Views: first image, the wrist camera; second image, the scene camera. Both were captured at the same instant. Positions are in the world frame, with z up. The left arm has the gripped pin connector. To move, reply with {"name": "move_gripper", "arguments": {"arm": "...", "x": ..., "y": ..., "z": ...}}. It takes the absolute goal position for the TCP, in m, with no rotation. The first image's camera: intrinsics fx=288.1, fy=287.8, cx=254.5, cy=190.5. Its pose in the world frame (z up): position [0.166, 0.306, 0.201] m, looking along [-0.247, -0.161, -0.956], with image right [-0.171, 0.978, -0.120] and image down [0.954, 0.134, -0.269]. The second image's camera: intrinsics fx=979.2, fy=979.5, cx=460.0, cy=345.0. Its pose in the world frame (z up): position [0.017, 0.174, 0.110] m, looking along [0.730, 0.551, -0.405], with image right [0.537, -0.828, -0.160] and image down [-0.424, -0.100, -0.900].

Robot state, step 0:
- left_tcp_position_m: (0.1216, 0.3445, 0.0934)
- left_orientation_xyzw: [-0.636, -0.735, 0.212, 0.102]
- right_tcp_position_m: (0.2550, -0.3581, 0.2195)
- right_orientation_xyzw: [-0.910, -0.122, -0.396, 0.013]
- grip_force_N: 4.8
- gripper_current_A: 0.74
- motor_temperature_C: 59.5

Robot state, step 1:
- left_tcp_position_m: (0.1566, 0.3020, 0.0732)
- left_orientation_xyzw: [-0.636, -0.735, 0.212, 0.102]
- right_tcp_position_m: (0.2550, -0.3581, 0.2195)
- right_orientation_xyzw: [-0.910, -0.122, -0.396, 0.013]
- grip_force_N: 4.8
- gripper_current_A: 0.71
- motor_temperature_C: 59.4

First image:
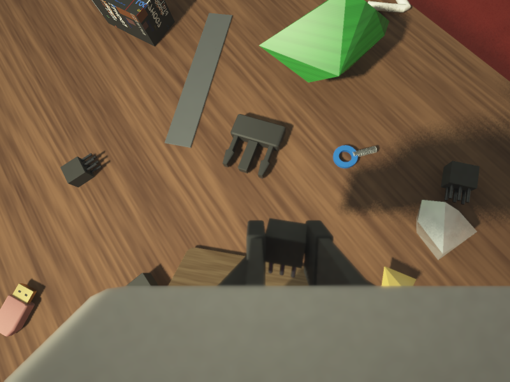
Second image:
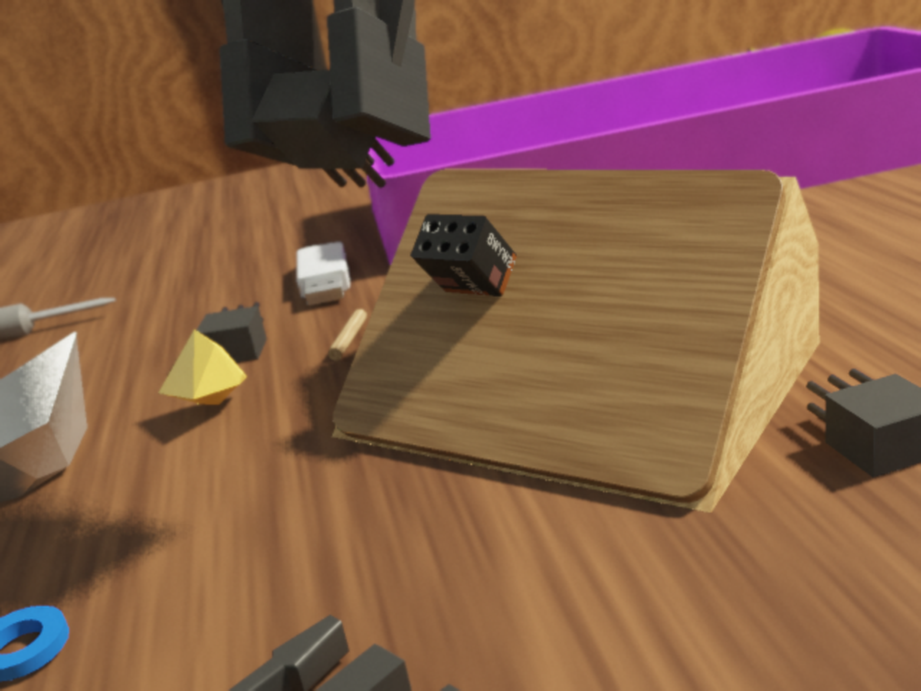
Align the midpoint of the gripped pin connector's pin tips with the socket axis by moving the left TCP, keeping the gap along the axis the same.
{"name": "move_gripper", "arguments": {"arm": "left", "x": 0.1587, "y": 0.2996, "z": 0.0749}}
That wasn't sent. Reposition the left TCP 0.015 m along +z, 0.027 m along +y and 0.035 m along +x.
{"name": "move_gripper", "arguments": {"arm": "left", "x": 0.1916, "y": 0.3290, "z": 0.0882}}
